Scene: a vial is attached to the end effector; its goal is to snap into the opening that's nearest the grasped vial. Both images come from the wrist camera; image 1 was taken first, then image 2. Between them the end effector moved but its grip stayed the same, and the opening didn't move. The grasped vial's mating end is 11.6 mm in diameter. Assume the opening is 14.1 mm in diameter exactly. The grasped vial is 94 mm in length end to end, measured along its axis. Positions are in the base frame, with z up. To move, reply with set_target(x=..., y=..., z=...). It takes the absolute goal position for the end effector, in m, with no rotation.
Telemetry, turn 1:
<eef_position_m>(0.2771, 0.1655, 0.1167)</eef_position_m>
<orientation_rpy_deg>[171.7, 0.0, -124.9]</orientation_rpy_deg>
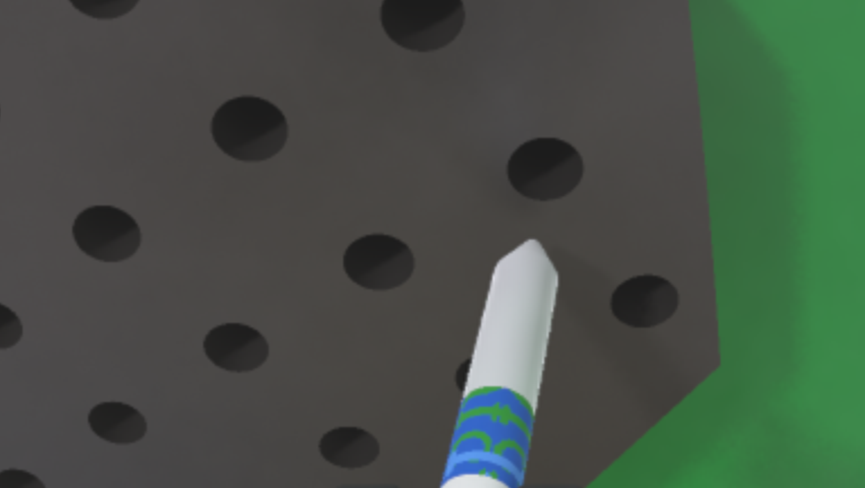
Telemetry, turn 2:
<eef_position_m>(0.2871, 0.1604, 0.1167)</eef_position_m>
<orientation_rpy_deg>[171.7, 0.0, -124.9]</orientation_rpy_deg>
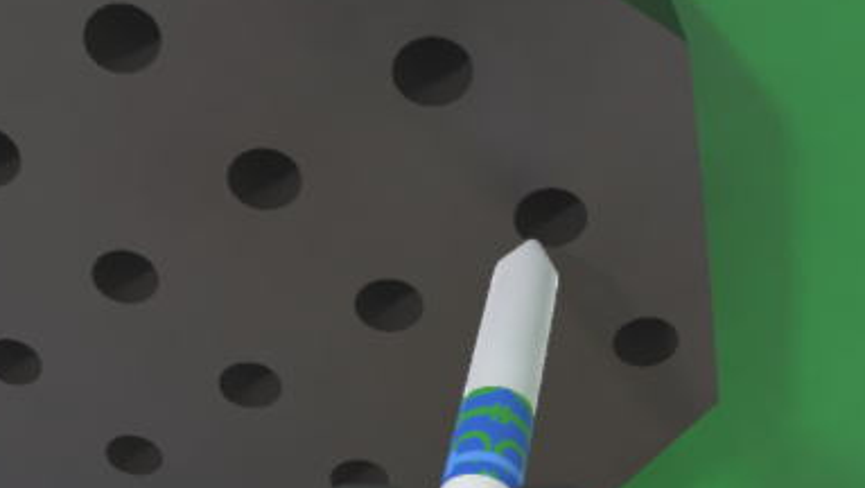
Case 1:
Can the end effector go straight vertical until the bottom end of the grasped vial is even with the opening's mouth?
set_target(x=0.2871, y=0.1604, z=0.1101)
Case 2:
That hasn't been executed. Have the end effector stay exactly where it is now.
set_target(x=0.2871, y=0.1604, z=0.1167)
